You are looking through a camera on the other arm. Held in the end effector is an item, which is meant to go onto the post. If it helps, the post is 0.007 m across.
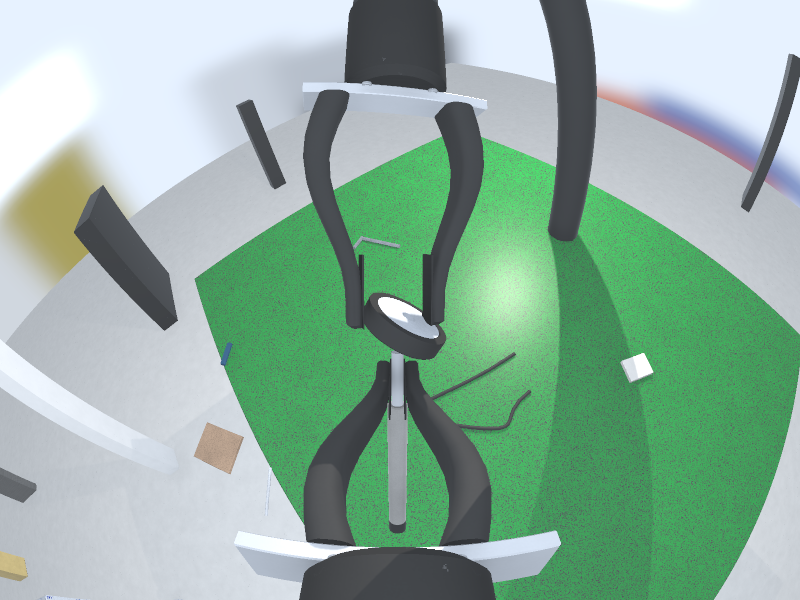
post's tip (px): [397, 352]
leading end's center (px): [399, 332]
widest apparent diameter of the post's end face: 12 px
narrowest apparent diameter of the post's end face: 4 px
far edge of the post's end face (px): [397, 350]
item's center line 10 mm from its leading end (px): [408, 317]
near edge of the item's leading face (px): [395, 351]
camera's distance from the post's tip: 18.6 cm
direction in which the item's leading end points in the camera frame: [-0.48, 0.83, 0.29]
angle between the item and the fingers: 31°
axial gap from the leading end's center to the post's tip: 13.2 mm
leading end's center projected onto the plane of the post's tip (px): [399, 356]
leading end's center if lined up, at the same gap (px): [397, 329]
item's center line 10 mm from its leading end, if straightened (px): [399, 314]
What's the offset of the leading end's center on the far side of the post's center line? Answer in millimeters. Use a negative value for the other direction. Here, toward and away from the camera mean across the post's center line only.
-8.6
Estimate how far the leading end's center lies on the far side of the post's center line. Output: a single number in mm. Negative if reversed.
-8.6
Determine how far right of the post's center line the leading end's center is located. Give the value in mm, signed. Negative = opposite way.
0.9
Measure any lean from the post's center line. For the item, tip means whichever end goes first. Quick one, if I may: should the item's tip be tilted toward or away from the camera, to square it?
Toward
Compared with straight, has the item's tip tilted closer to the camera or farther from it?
Farther from the camera.
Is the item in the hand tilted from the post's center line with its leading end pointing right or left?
left
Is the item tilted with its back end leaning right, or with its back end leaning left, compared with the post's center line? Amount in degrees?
right, 29°
